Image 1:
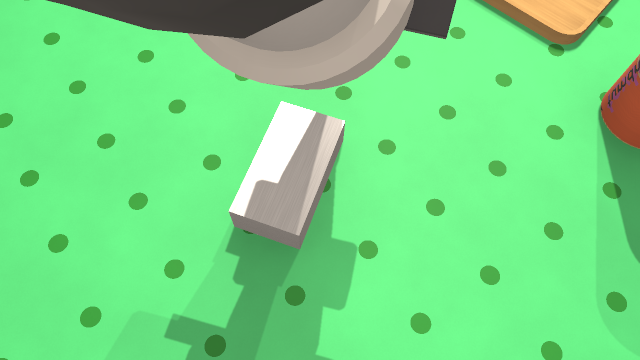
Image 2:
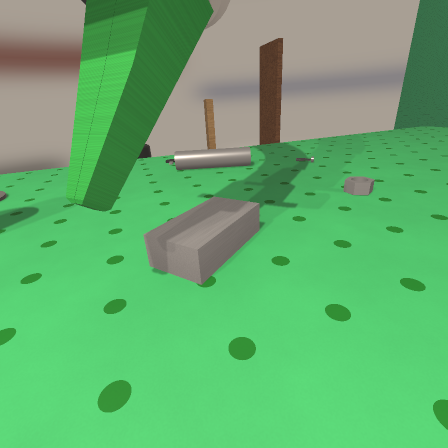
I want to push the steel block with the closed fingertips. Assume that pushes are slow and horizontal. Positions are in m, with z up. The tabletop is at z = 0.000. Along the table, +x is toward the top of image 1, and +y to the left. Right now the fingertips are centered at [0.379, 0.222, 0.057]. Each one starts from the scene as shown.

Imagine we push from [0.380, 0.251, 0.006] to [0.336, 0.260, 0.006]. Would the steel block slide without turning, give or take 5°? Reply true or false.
false

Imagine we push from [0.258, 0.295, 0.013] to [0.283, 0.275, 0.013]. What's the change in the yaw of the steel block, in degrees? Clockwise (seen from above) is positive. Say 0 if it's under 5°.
0

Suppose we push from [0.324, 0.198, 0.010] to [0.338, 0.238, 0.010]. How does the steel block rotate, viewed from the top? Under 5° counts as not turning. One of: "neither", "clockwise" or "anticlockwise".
anticlockwise

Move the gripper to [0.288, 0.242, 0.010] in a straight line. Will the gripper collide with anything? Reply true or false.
true

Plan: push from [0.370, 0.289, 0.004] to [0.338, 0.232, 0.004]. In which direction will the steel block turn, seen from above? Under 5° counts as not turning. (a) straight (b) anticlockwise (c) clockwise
c

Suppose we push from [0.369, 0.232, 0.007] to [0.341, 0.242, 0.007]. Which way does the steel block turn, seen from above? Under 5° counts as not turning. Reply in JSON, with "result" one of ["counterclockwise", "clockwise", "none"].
{"result": "none"}
